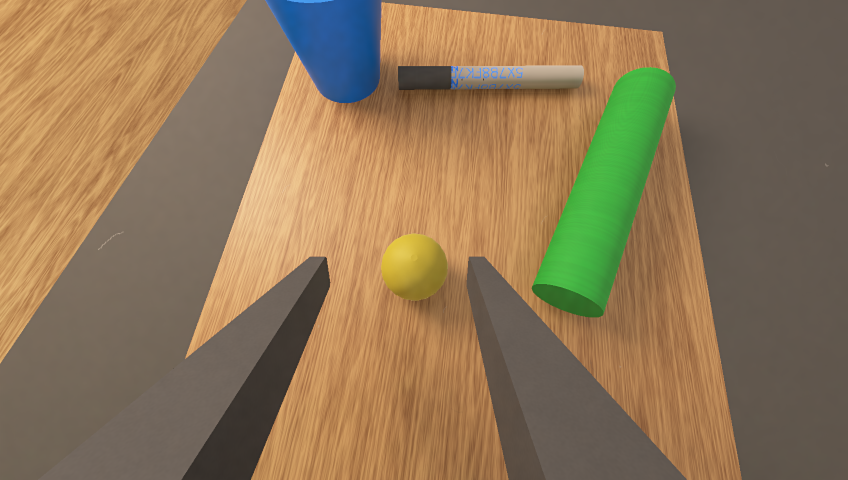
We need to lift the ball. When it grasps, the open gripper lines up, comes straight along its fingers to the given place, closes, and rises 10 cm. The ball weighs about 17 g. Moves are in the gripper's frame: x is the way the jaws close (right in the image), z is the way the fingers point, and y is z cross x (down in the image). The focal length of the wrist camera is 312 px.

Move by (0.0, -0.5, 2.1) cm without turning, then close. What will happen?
It slips out of the fingers as they lift.

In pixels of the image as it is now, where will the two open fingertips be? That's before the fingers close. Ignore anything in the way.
(338, 243) and (463, 243)
